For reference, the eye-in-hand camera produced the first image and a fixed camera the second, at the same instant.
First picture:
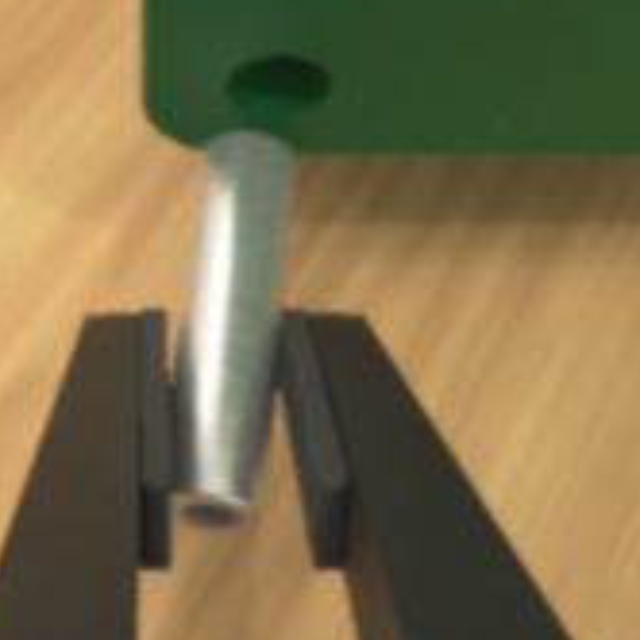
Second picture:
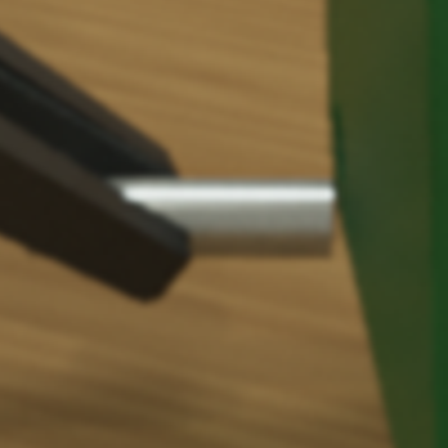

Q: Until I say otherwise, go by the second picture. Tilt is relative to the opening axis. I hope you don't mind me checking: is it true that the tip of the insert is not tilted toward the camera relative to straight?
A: No
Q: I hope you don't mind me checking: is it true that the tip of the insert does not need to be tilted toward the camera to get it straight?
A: Yes
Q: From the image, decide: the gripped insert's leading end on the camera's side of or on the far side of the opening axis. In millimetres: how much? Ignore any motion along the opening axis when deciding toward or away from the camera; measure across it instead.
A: 5.3 mm to the far side
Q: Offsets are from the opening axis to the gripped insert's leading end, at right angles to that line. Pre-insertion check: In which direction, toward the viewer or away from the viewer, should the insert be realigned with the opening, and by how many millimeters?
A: Toward the viewer, 5.3 mm
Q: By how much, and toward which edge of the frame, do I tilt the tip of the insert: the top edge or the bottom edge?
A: 4.6° toward the top edge
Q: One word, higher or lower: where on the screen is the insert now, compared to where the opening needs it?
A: lower
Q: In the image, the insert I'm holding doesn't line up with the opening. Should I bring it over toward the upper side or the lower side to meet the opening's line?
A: upper
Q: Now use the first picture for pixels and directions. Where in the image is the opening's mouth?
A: (278, 87)
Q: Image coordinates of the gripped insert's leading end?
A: (248, 159)
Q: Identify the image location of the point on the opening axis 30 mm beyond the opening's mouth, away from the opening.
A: (308, 535)
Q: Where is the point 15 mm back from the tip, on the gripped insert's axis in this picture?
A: (227, 348)
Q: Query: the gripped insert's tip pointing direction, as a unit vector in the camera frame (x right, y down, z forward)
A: [0.13, -0.82, 0.56]
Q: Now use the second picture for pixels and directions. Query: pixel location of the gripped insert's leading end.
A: (332, 219)
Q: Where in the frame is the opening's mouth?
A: (339, 144)
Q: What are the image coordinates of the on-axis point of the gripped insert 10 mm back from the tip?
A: (214, 218)
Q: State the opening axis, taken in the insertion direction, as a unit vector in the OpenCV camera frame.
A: [1.00, -0.08, -0.01]
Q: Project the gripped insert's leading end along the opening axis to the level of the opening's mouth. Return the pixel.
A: (339, 218)
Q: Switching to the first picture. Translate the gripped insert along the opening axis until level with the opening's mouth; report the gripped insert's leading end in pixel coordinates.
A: (248, 151)
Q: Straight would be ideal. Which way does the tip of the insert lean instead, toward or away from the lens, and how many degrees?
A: Away from the lens, 1.6°
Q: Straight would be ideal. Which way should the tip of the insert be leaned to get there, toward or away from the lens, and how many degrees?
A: Toward the lens, 1.6°
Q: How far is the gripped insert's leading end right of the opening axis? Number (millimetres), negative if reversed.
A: -2.3
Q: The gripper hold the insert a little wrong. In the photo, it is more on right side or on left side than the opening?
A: Left side
